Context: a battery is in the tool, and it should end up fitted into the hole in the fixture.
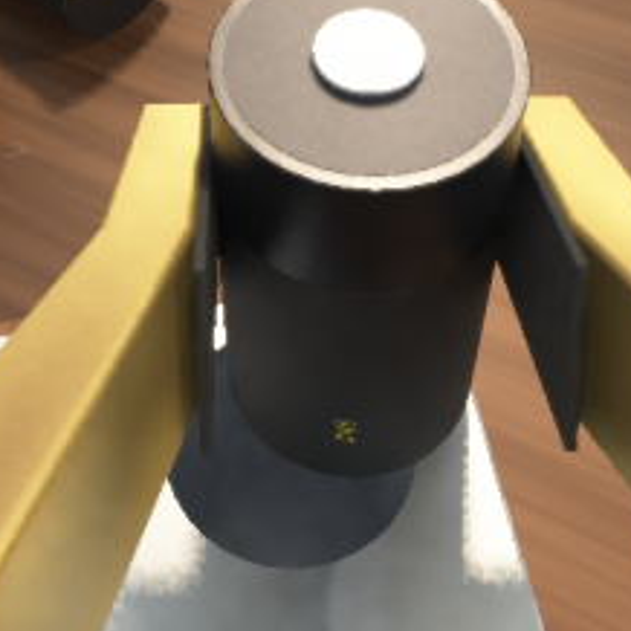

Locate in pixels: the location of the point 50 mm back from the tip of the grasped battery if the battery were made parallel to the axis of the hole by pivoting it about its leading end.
(354, 120)

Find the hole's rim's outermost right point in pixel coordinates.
(417, 443)

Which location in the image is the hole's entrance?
(289, 440)

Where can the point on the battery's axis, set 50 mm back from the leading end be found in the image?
(363, 125)

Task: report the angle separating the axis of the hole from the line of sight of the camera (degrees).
27°

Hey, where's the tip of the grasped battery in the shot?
(347, 359)

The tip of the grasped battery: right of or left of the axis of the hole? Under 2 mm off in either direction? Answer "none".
right

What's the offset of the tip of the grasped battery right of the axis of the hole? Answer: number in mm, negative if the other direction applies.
7.8

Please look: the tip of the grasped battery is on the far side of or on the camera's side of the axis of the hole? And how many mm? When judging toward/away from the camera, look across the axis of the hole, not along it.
far side, 9.3 mm

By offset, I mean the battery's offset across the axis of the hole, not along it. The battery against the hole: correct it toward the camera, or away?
toward the camera

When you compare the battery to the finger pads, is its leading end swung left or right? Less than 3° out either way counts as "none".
none

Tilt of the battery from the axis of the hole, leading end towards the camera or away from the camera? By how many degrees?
away, 1°

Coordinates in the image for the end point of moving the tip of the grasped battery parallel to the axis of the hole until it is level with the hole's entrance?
(347, 377)
